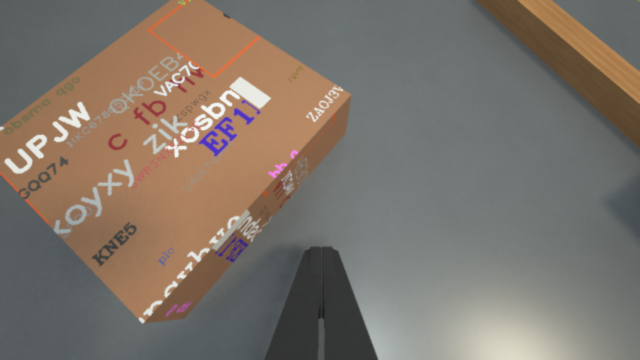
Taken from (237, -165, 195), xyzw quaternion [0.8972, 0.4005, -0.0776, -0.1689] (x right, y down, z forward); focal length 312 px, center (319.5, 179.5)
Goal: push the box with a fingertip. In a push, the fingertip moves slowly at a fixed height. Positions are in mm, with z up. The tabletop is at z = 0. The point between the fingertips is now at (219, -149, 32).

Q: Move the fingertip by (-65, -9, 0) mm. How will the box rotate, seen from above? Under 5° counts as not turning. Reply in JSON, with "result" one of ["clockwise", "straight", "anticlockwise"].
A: {"result": "straight"}
